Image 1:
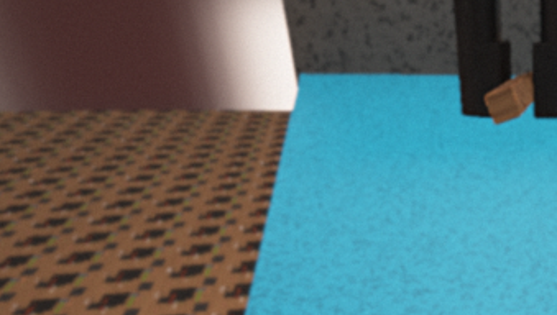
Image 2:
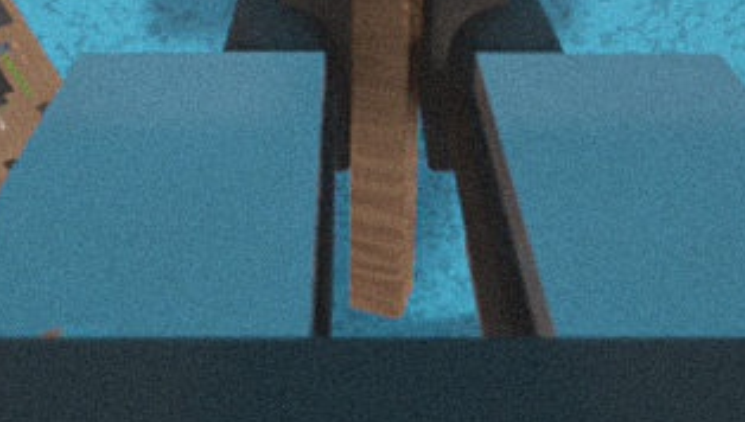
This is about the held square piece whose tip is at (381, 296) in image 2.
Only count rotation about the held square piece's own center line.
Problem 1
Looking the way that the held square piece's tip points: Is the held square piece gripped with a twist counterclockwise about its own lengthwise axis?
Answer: no
